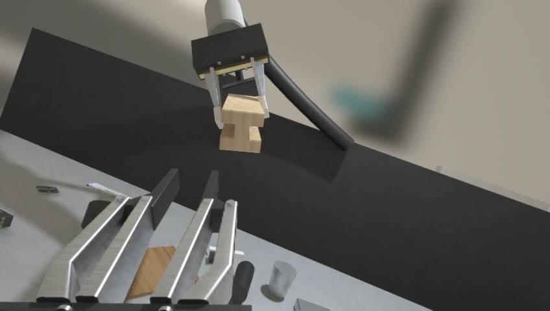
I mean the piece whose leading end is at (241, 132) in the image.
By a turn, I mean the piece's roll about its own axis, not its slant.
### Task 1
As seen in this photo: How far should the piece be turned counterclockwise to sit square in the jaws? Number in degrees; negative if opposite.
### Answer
21
